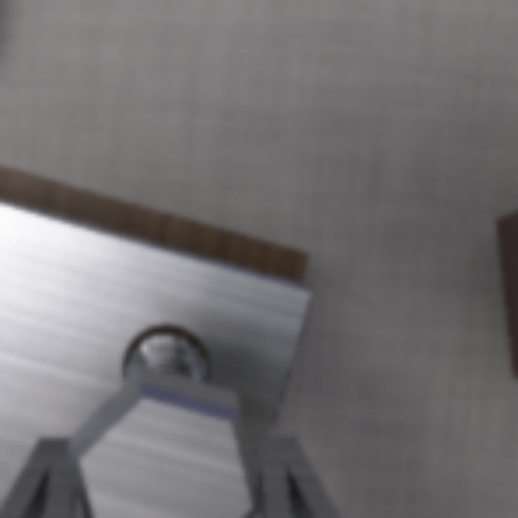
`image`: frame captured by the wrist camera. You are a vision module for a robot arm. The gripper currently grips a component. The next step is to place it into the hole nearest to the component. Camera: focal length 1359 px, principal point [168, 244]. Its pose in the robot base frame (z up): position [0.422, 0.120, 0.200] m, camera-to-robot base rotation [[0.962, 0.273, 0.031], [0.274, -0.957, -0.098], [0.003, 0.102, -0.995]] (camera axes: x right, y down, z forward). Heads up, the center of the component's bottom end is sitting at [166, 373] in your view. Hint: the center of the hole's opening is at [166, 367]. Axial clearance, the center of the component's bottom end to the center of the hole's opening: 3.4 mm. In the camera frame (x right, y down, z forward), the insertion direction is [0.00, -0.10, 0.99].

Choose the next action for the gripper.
It's lined up and straight, so slide it straight in.
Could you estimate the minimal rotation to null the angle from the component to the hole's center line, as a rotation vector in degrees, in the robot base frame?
[0, 0, 0]
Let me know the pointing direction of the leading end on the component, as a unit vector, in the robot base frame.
[0.00, 0.00, -1.00]
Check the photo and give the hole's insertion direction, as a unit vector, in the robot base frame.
[0.00, 0.00, -1.00]
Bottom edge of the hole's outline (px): [166, 410]
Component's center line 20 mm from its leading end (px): [166, 409]
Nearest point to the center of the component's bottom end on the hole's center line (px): [166, 372]
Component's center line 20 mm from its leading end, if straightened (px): [166, 409]
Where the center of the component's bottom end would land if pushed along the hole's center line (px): [166, 367]
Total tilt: 0.2 degrees
